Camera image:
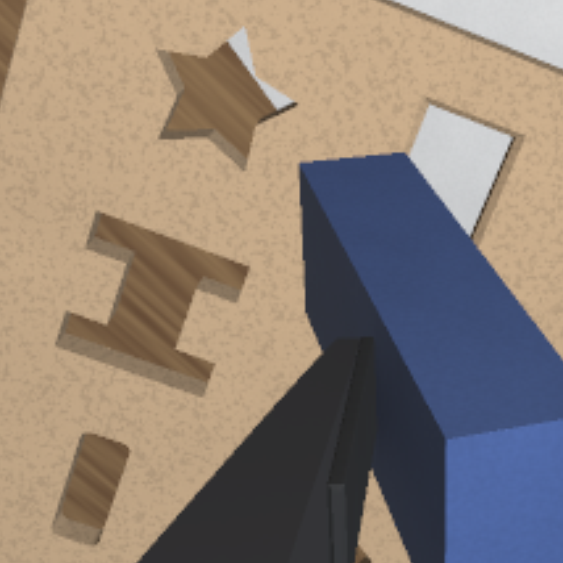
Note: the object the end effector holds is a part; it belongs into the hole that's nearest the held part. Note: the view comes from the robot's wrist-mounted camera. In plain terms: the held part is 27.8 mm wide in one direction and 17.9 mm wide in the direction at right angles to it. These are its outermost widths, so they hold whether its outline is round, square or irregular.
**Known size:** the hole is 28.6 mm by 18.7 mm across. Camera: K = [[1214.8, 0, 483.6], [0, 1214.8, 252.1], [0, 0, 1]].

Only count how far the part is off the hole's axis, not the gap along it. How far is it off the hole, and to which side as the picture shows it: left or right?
15.0 mm to the left
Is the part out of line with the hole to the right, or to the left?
left
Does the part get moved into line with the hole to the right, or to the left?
right
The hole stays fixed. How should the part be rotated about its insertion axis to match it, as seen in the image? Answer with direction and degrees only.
clockwise 22 degrees
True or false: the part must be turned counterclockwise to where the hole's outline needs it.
False
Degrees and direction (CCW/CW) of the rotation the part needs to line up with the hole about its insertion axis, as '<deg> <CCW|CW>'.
22 CW
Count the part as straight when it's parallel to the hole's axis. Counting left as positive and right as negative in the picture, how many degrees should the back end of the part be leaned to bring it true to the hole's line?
19°
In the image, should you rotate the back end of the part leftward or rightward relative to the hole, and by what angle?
Leftward, 19°
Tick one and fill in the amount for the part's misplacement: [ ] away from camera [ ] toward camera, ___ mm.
Toward camera, 2.8 mm
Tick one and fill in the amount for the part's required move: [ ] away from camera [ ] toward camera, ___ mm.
Away from camera, 2.8 mm
